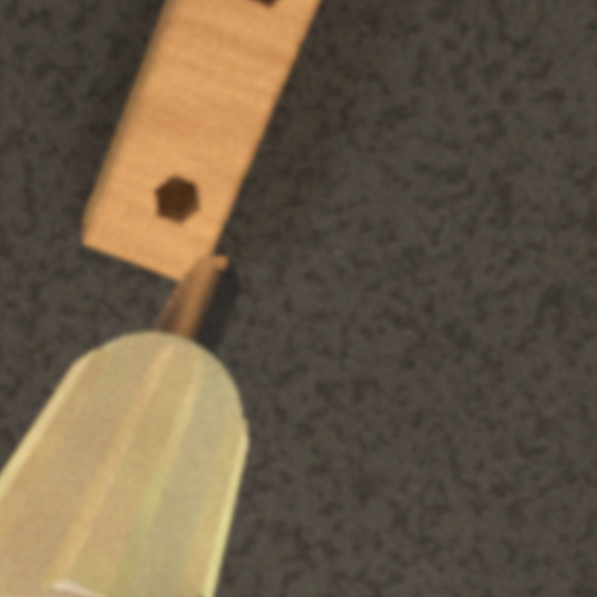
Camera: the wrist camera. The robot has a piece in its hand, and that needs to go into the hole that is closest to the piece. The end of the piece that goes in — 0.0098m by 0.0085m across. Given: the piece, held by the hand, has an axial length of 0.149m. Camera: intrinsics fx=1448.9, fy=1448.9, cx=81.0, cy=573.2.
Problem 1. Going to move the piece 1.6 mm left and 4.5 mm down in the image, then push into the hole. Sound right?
No. Swing the piece's rear end 9.8° right and 3.0° down in the image, pivoting on its tip. Turn it 20.3° clockwise, as seen from its rear end. Then make that move, and push it straight in.
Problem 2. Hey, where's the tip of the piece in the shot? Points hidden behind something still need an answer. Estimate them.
[212, 281]
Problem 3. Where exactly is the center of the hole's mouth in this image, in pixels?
[177, 199]
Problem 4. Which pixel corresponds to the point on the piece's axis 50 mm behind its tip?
[175, 366]
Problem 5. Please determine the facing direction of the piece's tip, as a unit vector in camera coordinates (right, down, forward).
[0.18, -0.41, 0.90]
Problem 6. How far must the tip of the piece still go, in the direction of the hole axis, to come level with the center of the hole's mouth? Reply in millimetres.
Hard to tell from nearly end-on: probably 59 to 92 mm. A side view would settle it.
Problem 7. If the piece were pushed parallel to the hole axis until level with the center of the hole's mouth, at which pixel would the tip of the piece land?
[185, 178]
